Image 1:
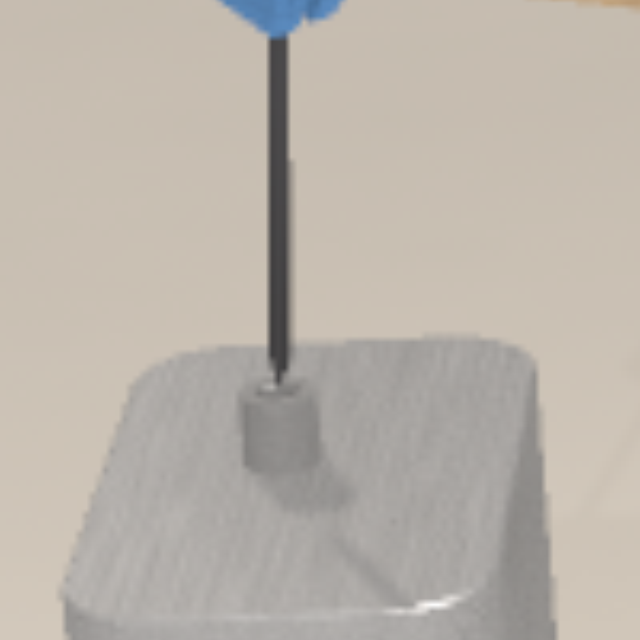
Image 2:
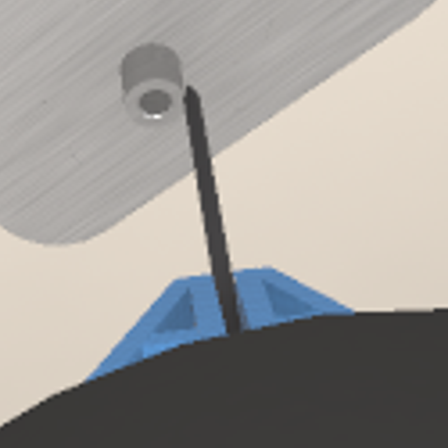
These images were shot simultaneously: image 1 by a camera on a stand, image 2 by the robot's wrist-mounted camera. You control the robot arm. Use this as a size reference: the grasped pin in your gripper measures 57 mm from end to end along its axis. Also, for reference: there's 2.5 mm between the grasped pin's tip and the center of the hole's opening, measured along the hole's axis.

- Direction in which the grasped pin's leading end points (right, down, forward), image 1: [-0.04, 0.92, 0.40]
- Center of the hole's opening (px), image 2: [155, 103]
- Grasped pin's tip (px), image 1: [279, 387]
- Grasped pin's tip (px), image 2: [189, 85]
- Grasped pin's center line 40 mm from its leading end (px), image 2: [229, 316]
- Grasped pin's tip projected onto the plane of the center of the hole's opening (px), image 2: [186, 72]
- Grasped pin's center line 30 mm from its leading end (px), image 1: [278, 93]
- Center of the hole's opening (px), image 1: [277, 390]
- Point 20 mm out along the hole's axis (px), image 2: [172, 217]
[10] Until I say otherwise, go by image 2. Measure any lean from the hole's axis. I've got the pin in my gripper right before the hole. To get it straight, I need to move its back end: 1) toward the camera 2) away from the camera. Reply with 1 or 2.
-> 2
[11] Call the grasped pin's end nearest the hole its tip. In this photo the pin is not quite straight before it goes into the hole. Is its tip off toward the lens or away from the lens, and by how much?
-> Away from the lens, 5.6°
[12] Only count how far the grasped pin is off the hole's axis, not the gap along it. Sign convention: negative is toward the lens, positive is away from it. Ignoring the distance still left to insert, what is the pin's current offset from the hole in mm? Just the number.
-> -4.1
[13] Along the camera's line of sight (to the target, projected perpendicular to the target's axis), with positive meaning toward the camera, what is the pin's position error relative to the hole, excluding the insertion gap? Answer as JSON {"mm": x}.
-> {"mm": 4.1}
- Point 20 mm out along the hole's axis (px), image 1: [259, 194]
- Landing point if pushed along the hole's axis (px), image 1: [282, 412]
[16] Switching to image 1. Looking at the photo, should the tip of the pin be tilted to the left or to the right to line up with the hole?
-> To the right.
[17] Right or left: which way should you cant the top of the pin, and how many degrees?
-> Left, 4.4 degrees
